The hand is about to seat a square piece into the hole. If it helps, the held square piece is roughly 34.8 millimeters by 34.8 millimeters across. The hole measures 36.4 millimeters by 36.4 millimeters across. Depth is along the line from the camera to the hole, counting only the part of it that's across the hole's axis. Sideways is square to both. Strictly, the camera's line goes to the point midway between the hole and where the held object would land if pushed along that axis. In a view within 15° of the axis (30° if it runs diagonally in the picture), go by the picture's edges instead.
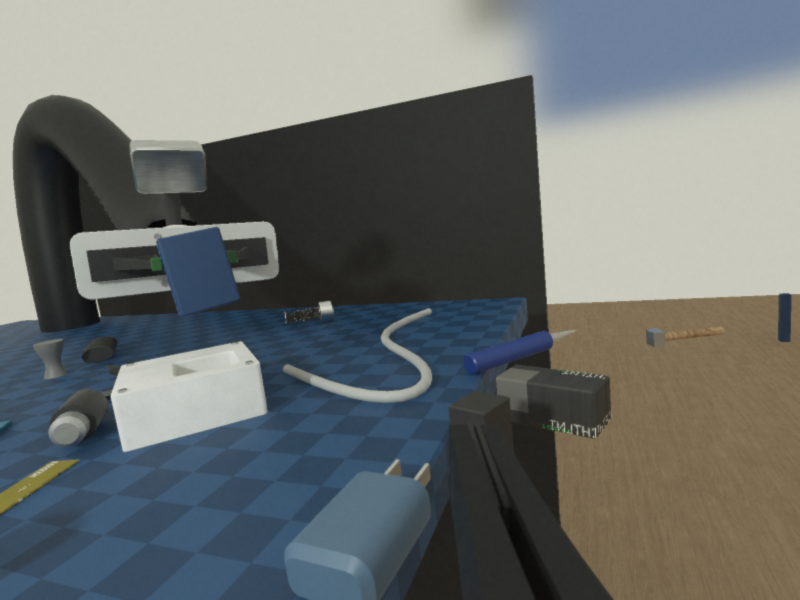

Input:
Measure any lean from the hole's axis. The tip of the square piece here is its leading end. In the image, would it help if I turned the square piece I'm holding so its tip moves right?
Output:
No
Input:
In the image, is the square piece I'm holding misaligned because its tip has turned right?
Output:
Yes
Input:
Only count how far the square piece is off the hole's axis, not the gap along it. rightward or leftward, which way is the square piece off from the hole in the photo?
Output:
rightward
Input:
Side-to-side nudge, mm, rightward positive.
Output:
-8.0 mm
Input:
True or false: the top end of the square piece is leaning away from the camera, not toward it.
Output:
True
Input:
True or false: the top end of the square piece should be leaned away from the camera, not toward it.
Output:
False
